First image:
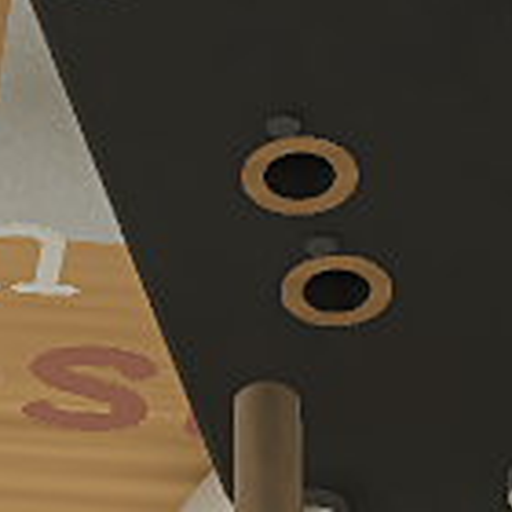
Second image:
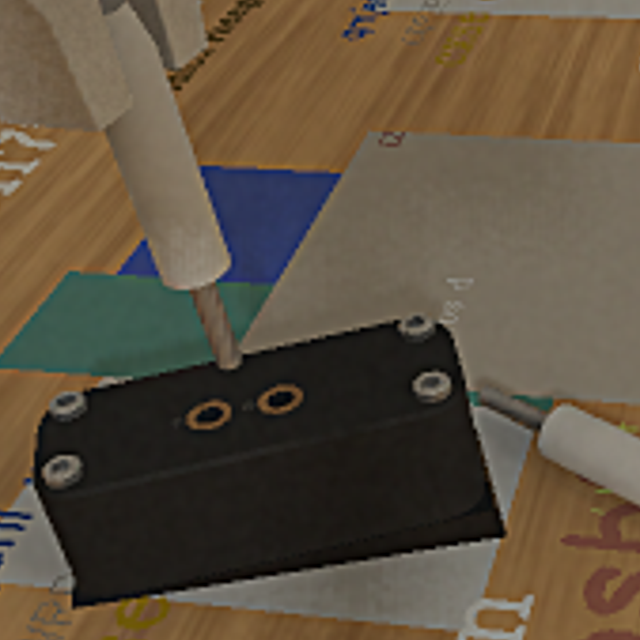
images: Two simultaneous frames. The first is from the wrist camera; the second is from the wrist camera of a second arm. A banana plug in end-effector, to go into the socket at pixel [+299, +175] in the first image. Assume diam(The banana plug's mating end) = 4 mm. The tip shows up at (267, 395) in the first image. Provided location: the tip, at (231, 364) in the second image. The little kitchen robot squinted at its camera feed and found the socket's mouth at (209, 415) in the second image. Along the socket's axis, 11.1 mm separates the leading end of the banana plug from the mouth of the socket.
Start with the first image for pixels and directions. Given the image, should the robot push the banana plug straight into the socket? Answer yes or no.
No. Move the banana plug 2.6 mm to the right and 6.8 mm toward the viewer. Then slide it straight in.
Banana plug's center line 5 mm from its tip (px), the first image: (268, 466)
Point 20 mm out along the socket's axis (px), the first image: (313, 455)
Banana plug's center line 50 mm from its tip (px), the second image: (124, 74)
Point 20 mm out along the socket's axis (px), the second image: (175, 314)
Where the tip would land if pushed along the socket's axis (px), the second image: (248, 420)
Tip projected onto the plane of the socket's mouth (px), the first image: (262, 247)

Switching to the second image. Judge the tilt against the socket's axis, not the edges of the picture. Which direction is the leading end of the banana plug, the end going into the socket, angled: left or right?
right

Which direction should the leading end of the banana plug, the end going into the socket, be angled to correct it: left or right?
left

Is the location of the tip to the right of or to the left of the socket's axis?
Right

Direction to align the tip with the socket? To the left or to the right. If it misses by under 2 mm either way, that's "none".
Left
